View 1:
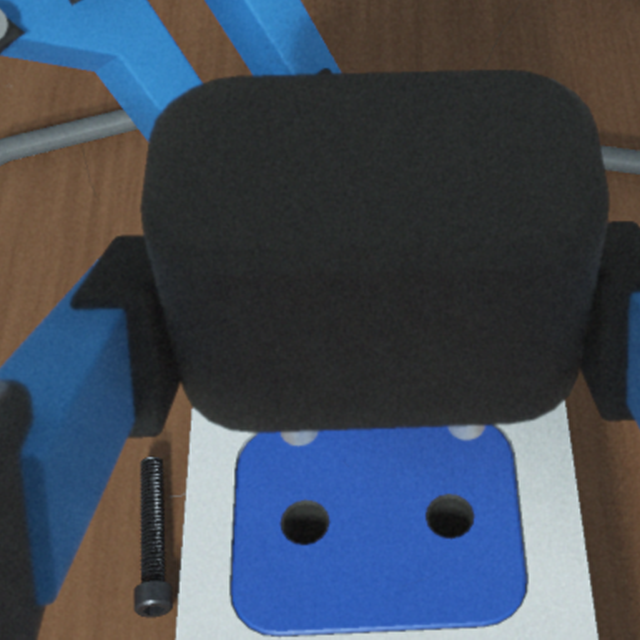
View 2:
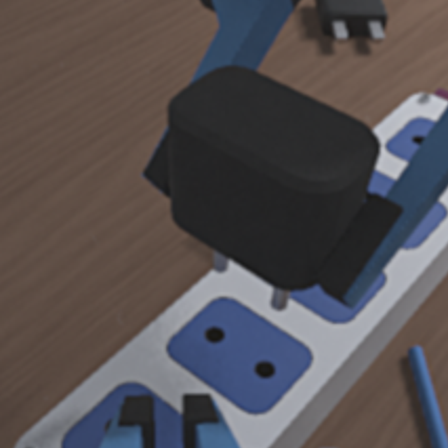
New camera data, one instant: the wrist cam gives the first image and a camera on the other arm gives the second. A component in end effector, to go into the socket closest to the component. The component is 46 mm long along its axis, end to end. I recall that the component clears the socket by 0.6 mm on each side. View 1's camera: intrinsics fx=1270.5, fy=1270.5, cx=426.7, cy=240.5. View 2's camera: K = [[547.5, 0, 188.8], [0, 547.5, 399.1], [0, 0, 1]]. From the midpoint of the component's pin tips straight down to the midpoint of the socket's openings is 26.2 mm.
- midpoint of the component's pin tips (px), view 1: (383, 428)
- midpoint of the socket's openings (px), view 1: (377, 519)
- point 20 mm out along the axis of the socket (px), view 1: (374, 443)
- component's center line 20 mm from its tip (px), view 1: (380, 326)
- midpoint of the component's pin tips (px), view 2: (248, 286)
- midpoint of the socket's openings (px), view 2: (239, 351)
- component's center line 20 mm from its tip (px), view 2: (257, 226)
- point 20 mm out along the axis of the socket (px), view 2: (245, 307)
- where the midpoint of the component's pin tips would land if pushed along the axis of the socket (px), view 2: (239, 346)
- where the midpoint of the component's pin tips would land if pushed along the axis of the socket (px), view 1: (386, 530)

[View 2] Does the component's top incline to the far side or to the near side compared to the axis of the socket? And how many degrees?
0.6 degrees to the near side

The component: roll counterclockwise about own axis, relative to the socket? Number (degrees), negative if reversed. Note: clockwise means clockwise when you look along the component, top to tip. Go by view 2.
-0.3

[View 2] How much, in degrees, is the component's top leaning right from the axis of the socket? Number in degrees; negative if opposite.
-0.3

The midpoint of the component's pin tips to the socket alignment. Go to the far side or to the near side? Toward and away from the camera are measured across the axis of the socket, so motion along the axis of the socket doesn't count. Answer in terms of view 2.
near side

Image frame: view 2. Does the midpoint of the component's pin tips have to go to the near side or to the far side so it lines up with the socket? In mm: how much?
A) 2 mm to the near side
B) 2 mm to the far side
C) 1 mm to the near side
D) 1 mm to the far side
A

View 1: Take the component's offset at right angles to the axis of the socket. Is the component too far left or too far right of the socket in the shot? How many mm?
Right, 1 mm
